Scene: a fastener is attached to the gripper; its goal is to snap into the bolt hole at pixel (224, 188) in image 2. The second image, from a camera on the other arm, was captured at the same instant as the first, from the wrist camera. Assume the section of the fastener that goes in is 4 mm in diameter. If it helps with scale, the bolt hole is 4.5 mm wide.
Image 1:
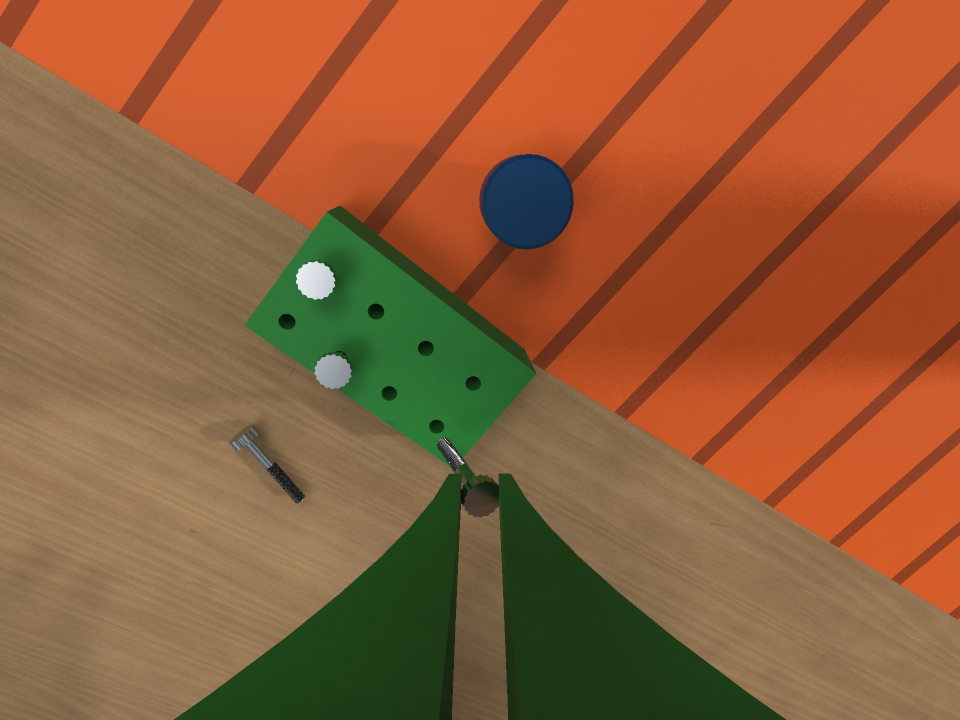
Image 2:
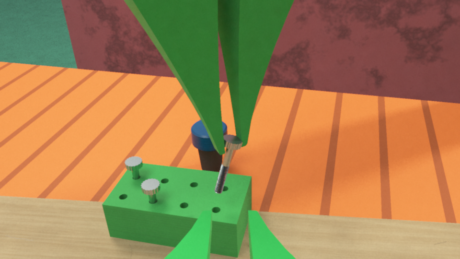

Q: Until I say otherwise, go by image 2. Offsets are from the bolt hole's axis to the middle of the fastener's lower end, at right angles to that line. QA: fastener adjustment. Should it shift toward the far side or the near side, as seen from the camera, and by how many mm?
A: Far side, 16 mm
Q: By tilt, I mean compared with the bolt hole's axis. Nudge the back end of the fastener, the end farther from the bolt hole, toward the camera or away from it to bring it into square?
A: Toward the camera
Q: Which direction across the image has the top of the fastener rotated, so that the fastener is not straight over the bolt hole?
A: Right
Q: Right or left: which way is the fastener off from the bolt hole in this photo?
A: It's off to the left.
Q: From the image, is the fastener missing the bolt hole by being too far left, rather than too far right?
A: Yes
